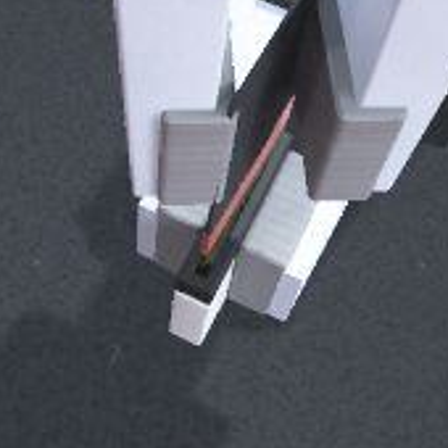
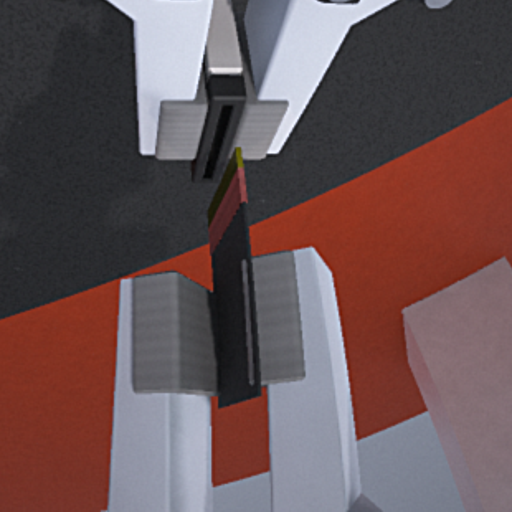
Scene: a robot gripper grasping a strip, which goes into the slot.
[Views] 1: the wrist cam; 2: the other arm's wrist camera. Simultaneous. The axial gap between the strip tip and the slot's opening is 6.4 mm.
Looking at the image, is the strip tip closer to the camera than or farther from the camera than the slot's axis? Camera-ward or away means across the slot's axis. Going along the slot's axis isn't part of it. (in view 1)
Closer
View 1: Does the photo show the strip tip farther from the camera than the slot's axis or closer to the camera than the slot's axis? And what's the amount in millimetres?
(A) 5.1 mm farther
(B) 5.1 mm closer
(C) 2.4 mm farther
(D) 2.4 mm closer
D
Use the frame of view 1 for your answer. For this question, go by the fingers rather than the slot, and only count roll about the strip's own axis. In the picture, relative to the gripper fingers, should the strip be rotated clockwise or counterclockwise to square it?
It should be rotated counterclockwise.
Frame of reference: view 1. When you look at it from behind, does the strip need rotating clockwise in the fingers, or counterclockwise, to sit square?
counterclockwise
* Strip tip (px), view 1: (243, 195)
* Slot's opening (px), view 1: (238, 201)
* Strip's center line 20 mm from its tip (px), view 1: (261, 121)
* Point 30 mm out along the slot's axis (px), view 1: (265, 90)
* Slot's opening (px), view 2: (216, 146)
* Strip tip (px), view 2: (222, 182)
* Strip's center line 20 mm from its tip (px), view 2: (230, 285)
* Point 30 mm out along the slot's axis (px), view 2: (229, 302)
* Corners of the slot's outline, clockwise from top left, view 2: (222, 105), (234, 105), (211, 179), (202, 179)
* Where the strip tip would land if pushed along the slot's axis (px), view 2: (219, 152)
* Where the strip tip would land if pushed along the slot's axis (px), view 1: (238, 215)
